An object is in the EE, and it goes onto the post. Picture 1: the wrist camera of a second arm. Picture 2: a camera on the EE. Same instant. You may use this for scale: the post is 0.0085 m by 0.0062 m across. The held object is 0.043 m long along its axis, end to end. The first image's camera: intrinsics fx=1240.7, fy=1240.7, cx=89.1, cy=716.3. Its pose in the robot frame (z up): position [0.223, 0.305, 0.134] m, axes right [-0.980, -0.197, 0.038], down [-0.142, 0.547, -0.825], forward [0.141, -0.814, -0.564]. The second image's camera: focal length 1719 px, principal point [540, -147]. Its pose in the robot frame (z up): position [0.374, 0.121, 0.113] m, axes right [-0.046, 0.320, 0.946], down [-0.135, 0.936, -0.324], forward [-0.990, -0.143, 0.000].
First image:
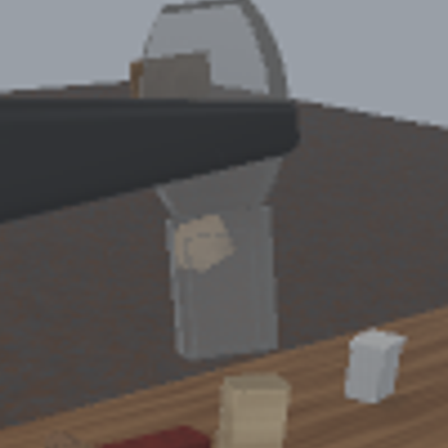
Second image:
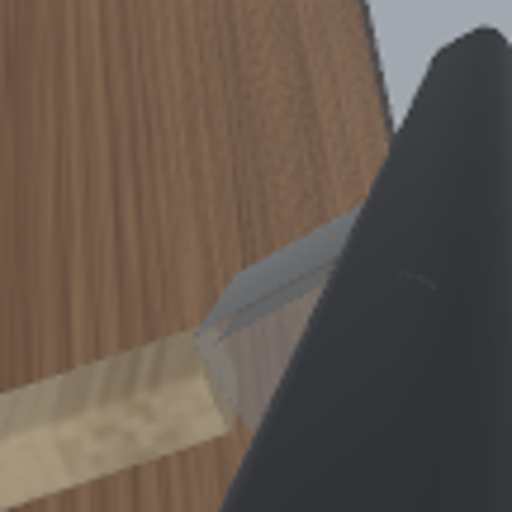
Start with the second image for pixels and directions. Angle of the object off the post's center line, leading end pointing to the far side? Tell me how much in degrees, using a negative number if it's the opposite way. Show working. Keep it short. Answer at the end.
If it were straight, the object would be seen about 76° from end-on
It's seen about 64° from end-on
Its tail end leans 76 - 64 = 12° to the near side, so its leading end points to the far side
Final answer: 12
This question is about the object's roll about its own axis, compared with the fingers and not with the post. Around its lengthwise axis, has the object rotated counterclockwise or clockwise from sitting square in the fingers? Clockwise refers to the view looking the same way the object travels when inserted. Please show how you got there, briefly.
Across its leading end, its midline runs from [213, 304] to [285, 417]
Square in the fingers, that would run from [210, 311] to [287, 410]
So it's rolled about 11° clockwise
Final answer: clockwise
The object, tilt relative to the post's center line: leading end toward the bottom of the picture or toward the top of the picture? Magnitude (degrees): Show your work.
Leading end at [249, 361]
10 mm back along its center line: [355, 303]
If it were straight, that would be at [370, 320]
The difference has a component of 20.1 px toward the top of the picture
At about 13.17 px/mm, that's 20.1 / 13.17 = 1.5 mm
Its tail end leans asin(1.5 / 10) = 9° that way, so its leading end points toward the bottom of the picture
Final answer: 9 degrees down
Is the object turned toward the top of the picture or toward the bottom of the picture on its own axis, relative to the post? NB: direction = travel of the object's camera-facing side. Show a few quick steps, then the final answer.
Across its leading end, its midline runs from [213, 304] to [285, 417]
Matched to the post, that would run from [210, 311] to [287, 410]
So it's rolled about 11° toward the top of the picture
Final answer: up
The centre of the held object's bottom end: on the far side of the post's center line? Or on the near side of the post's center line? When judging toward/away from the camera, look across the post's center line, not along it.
near side
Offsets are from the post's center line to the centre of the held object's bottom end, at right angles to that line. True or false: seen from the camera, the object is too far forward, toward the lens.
True
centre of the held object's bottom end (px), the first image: [227, 351]
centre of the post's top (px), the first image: [256, 382]
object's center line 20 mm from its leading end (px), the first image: [215, 198]
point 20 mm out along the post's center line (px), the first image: [274, 234]
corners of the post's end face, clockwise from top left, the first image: [221, 376], [277, 373], [292, 388], [235, 391]
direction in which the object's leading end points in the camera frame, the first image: [0.12, 0.92, 0.38]
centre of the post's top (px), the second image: [221, 376]
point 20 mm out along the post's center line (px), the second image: [454, 296]
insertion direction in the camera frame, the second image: [-0.95, 0.32, 0.00]
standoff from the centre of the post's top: 3.7 mm
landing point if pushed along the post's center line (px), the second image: [204, 376]
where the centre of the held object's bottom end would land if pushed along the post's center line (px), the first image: [224, 377]
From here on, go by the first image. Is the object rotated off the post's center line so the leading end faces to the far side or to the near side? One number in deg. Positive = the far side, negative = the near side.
-11
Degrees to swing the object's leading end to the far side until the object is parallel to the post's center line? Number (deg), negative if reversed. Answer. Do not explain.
11
